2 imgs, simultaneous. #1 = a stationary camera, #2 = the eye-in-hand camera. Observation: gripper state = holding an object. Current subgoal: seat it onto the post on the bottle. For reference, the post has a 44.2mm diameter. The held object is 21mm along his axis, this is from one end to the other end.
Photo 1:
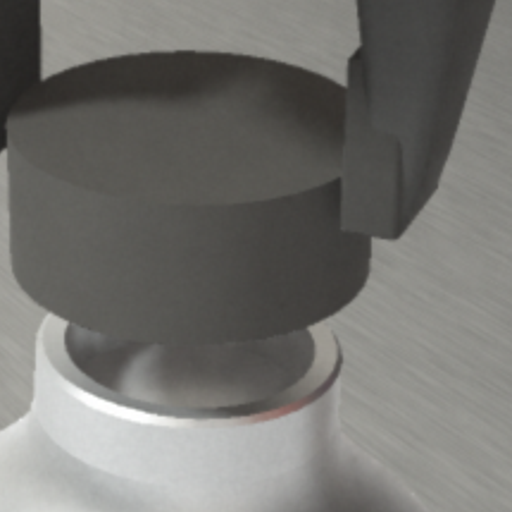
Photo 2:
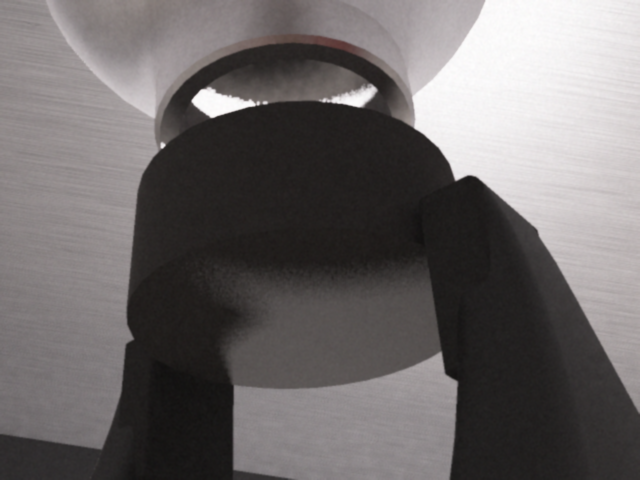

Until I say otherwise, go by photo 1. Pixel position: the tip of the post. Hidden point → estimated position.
[190, 342]
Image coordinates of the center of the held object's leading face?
[190, 260]
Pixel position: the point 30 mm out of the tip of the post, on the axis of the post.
[200, 150]
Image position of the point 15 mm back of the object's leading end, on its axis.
[192, 161]
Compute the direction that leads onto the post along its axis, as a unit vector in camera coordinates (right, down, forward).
[-0.07, 0.81, 0.58]
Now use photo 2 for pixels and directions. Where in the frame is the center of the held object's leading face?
[298, 208]
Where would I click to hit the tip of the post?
[287, 139]
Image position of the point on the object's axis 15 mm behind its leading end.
[302, 290]
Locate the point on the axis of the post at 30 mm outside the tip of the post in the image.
[300, 292]
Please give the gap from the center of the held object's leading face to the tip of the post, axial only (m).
0.0138 m
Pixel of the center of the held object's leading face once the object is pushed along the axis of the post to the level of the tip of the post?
[292, 143]
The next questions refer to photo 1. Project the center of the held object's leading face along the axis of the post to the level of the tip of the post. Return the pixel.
[186, 346]
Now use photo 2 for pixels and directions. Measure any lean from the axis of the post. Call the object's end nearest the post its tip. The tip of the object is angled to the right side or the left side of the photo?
It is angled to the right side.
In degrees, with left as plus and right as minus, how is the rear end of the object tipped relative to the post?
+2.1°
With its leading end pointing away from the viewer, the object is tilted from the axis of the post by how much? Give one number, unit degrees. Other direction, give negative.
-1.4
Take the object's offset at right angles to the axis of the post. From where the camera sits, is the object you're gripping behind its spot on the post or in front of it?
Behind
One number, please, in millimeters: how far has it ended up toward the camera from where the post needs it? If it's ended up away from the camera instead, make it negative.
-1.1 mm
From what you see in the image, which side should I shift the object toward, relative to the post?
The left
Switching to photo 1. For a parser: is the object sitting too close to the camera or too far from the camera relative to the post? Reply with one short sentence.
It is too close to the camera.
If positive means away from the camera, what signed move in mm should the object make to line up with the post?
+1.2 mm
